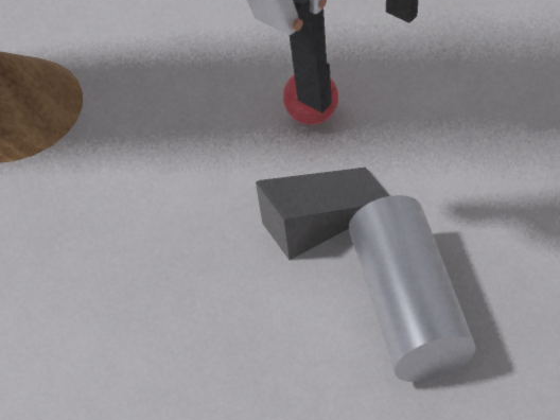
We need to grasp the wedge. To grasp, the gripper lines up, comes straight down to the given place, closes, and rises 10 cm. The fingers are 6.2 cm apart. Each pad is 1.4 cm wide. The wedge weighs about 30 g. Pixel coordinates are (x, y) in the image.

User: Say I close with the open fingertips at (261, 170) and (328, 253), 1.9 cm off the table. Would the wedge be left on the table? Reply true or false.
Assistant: false
